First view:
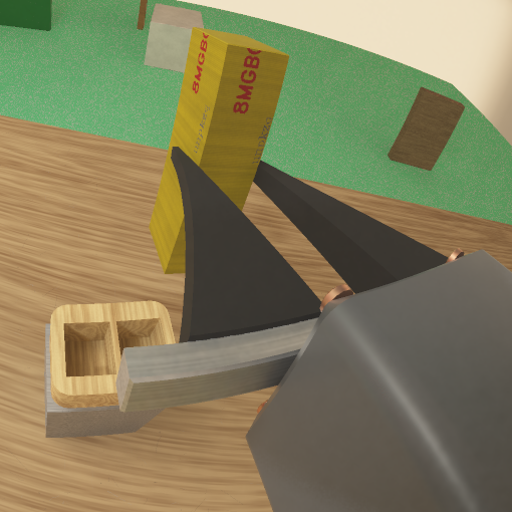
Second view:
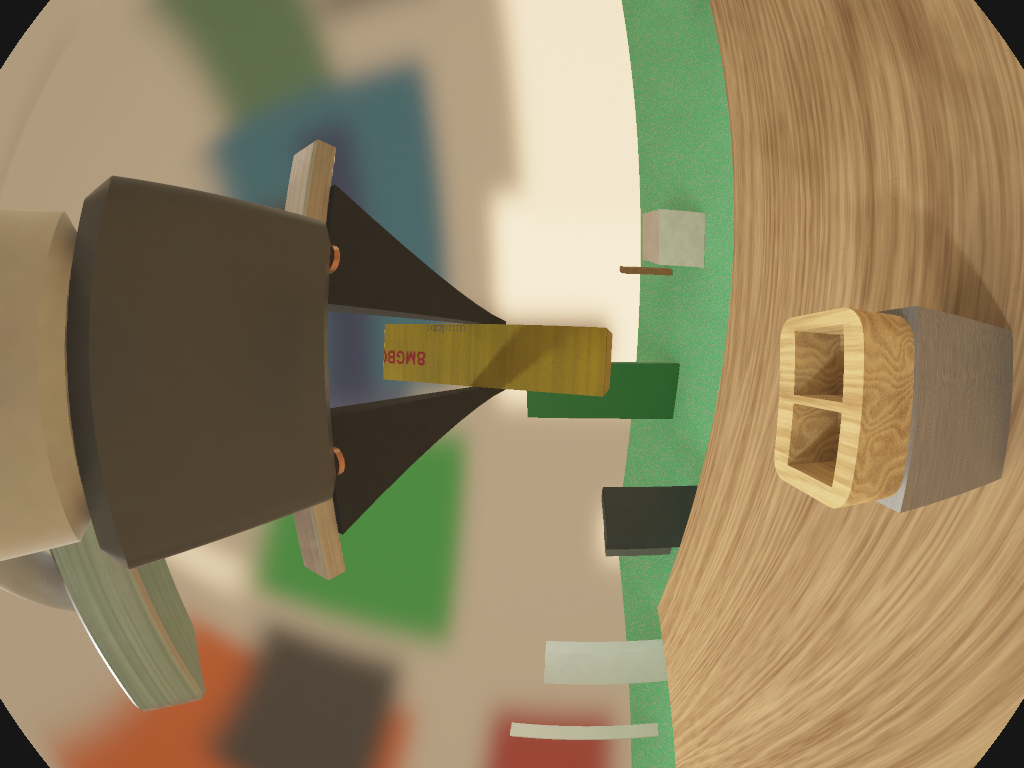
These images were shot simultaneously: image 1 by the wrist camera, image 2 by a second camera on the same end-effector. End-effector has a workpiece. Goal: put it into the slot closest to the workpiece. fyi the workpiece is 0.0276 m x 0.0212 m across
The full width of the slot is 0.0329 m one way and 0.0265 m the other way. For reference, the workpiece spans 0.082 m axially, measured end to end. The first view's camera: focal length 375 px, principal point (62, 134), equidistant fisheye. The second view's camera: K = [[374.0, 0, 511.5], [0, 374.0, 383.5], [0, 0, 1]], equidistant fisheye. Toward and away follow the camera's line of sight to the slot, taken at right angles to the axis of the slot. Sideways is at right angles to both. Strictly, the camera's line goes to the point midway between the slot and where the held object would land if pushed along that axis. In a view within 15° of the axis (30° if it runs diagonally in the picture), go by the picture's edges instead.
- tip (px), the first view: (181, 249)
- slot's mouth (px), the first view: (142, 344)
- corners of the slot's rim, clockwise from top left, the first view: (116, 321), (160, 317), (170, 368), (123, 373)
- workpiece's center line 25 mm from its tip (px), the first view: (198, 197)
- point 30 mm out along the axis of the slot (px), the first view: (155, 321)
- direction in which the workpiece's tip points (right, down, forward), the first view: [-0.09, 0.90, 0.42]
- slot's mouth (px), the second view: (817, 363)
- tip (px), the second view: (608, 361)
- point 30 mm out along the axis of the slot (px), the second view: (754, 360)
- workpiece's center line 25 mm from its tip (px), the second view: (538, 357)
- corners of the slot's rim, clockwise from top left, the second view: (794, 330), (843, 324), (842, 402), (793, 394)
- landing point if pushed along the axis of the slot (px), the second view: (809, 366)
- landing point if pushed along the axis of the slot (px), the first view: (139, 336)

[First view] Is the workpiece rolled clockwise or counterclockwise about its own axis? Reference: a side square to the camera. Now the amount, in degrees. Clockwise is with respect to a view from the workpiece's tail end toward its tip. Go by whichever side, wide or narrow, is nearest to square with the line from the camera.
29 degrees counterclockwise

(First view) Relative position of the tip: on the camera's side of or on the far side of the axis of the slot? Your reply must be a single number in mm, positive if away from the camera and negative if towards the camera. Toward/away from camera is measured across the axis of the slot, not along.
4

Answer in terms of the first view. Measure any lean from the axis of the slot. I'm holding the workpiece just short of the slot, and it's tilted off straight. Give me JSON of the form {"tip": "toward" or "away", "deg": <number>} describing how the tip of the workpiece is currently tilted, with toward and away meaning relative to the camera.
{"tip": "toward", "deg": 10}

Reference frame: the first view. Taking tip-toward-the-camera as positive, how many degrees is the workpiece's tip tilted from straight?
10 degrees

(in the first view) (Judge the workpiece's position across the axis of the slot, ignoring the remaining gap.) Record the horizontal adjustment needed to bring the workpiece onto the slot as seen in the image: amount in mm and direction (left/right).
4 mm right

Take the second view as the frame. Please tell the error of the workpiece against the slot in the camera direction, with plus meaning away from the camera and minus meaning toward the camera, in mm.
+5 mm
